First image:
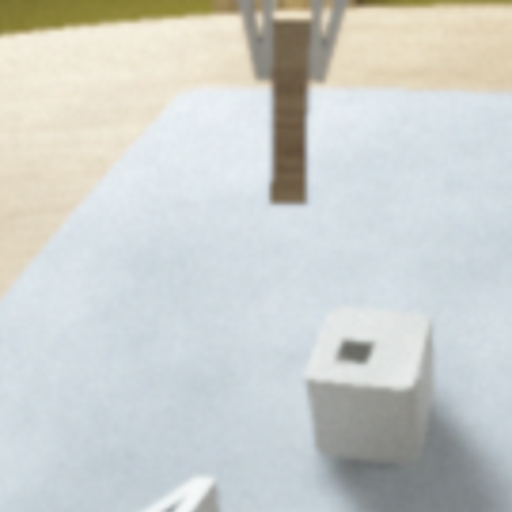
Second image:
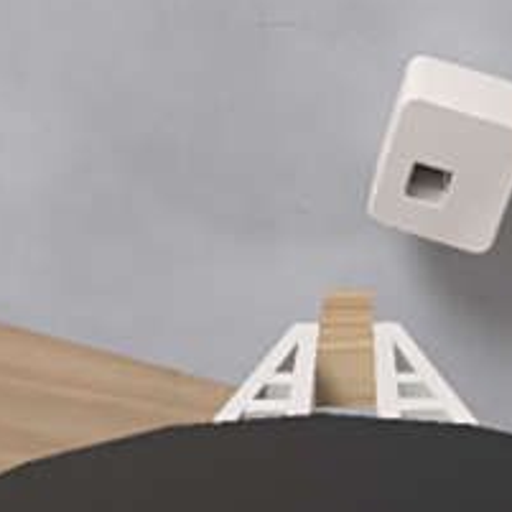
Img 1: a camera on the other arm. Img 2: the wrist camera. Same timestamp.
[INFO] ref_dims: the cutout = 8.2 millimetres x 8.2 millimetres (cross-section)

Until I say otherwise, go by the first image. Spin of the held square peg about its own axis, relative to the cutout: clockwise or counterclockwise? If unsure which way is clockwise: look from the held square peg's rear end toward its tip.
counterclockwise

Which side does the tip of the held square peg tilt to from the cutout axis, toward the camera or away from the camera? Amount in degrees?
toward, 21°

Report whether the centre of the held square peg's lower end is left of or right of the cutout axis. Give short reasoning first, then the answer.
Tip at [288, 201], cutout at [355, 351]
Gap along the axis ≈ 44.5 mm
Pushed straight in, it lands at [309, 363]
Its miss has a component of 46.8 px left
Scale that way ≈ 4.11 px/mm
Offset = 46.8 / 4.11 = 11.4 mm
Answer: left

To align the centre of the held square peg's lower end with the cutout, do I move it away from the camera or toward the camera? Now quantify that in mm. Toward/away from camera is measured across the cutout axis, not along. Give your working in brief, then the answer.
The first image: tip at [288, 201], cutout at [355, 351]
The second image: tip at [348, 313], cutout at [428, 185]
Let g be the gap along the axis, d the offset away from the first image's camera, and s the offset to the right in the first image
s ≈ -11.4 mm
In the first image it looks 32.9 mm out along the axis: 0.78 g + 0.63 d + 0.02 s = 32.9
In the second image it looks 22.6 mm out along the axis: 0.43 g - 0.9 d - 0.1 s = 22.6
Solving: g = 44.5 mm, d = -2.6 mm
Answer: away, 2.6 mm

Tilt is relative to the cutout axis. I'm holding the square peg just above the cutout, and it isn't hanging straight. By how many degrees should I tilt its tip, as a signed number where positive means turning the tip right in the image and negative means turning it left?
7°

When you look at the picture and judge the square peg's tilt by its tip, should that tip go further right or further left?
The tip should go further right.

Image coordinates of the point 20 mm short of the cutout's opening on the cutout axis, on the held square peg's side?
[348, 284]

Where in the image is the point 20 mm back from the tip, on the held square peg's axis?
[289, 107]

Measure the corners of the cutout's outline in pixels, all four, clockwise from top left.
[342, 339], [374, 342], [367, 363], [334, 360]

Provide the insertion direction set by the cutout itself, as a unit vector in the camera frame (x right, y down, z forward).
[0.02, 0.81, 0.59]

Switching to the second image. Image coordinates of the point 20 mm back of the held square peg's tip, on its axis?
[347, 342]

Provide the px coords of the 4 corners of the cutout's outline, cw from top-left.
[414, 161], [453, 173], [441, 207], [403, 196]

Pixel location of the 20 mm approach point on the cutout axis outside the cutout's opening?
[423, 231]

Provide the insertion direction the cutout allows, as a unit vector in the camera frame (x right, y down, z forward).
[0.12, -0.37, 0.92]

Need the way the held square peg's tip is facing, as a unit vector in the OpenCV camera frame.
[0.01, -0.03, 1.00]

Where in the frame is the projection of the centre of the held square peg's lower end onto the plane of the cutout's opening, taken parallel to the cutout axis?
[373, 195]
